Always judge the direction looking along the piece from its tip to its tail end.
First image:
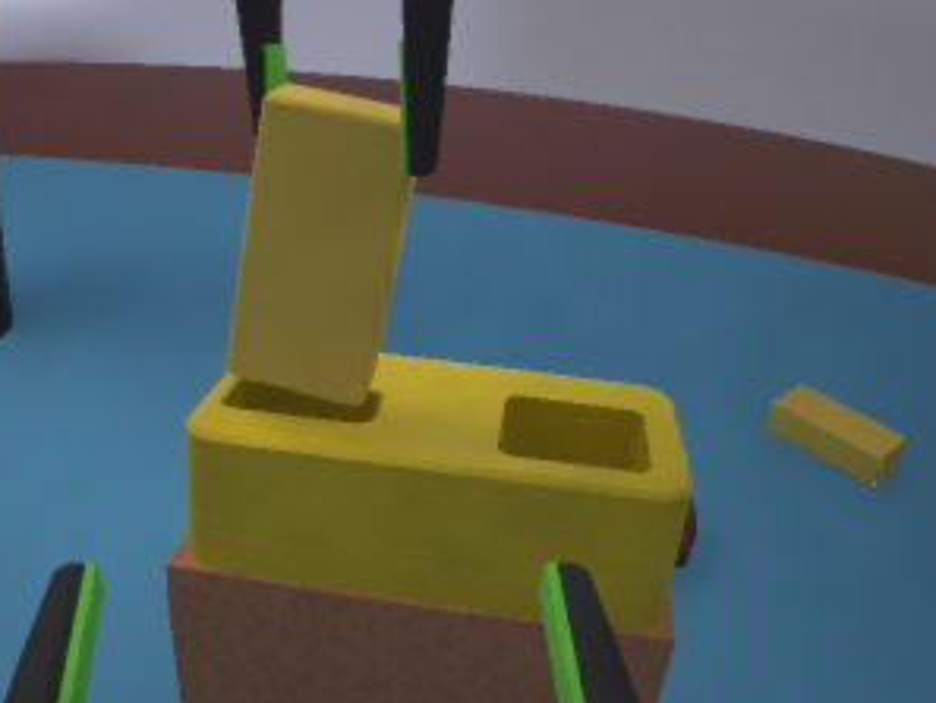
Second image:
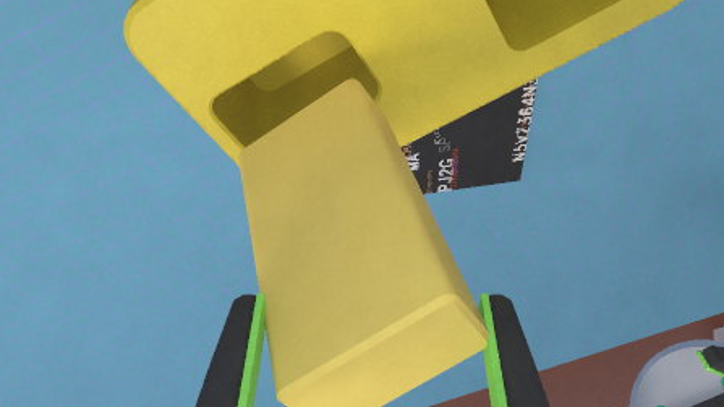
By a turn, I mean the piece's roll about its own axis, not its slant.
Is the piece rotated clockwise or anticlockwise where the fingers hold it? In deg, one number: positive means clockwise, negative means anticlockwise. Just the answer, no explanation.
31
